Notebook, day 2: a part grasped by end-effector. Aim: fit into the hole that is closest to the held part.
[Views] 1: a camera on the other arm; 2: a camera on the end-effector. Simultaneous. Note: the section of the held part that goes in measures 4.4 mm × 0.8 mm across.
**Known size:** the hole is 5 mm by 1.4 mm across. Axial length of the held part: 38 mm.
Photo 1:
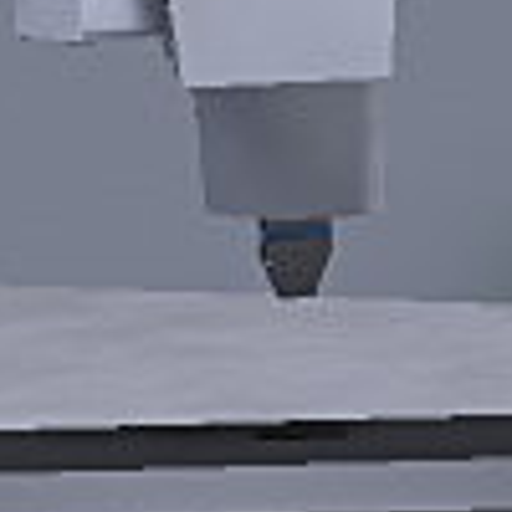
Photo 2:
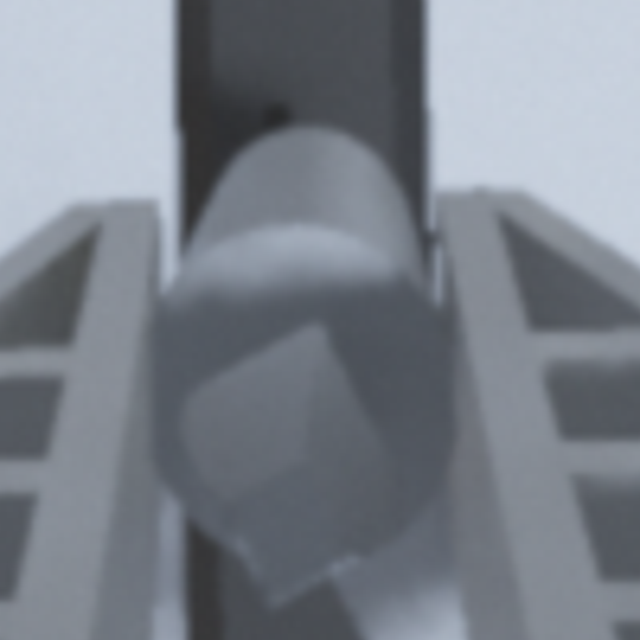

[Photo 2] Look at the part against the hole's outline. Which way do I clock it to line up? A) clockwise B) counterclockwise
A
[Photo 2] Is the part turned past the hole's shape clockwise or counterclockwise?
counterclockwise
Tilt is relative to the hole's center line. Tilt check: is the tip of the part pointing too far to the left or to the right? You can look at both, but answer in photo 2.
right
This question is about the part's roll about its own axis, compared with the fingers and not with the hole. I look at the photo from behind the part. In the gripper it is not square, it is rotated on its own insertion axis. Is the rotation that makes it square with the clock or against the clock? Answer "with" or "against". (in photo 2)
with
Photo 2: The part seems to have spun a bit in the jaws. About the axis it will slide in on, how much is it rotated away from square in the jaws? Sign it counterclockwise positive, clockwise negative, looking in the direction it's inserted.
27.2°
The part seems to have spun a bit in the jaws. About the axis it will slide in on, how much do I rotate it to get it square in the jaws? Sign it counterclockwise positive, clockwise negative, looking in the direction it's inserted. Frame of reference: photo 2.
-27.2°
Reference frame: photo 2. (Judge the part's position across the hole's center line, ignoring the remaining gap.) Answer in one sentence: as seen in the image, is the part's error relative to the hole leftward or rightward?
Its error is rightward.
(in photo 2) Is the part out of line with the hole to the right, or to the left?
right
